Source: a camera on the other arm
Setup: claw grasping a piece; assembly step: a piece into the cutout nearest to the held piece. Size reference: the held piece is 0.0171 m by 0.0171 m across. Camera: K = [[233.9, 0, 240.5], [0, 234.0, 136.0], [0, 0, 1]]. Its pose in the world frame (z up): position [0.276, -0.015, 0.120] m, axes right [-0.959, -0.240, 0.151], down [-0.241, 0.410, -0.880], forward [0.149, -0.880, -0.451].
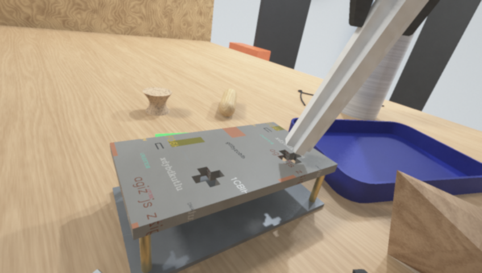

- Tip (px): (297, 145)
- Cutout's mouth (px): (290, 156)
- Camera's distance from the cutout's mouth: 16.7 cm
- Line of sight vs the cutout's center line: 61 deg
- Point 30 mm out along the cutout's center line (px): (301, 116)
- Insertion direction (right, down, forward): [-0.15, 0.88, 0.45]
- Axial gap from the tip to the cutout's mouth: 11 mm
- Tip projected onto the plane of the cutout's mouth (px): (293, 159)

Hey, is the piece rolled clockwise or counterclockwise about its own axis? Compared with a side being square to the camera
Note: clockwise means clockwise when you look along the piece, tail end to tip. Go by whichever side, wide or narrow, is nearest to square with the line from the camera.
Counterclockwise

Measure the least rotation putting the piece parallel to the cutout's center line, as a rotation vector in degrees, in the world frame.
[12, 14, 0]

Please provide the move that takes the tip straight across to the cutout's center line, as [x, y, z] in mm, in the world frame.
[2.4, -2.4, 0.0]

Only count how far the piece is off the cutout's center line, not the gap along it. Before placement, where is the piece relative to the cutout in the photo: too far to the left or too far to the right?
It's too far to the right.

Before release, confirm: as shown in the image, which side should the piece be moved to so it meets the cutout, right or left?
Left

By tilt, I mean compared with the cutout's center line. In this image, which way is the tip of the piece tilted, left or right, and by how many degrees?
Left, 15 degrees

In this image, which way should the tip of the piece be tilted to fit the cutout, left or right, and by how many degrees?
Right, 15 degrees

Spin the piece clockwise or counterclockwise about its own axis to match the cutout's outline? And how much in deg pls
Counterclockwise, 33 deg

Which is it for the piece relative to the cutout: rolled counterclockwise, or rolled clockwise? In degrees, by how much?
Clockwise, 33 deg

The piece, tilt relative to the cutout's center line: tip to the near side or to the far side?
Far side

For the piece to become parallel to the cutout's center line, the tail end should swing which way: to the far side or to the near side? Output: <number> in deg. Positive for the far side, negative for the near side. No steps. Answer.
10
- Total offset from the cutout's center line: 3 mm
